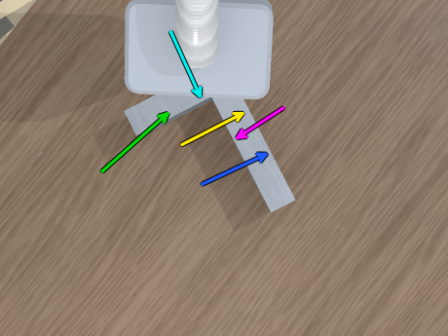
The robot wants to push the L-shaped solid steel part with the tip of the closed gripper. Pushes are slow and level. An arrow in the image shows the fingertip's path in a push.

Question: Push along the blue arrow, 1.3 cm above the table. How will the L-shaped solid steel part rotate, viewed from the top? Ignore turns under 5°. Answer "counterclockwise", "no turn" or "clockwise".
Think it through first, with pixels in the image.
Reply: The push goes from (202, 184) to (266, 154).
In the image, it goes mostly right.
The center of mass is at (219, 125).
The push's line passes below the center of mass.
Pushing right, below the center of mass, turns it counterclockwise.
Answer: counterclockwise
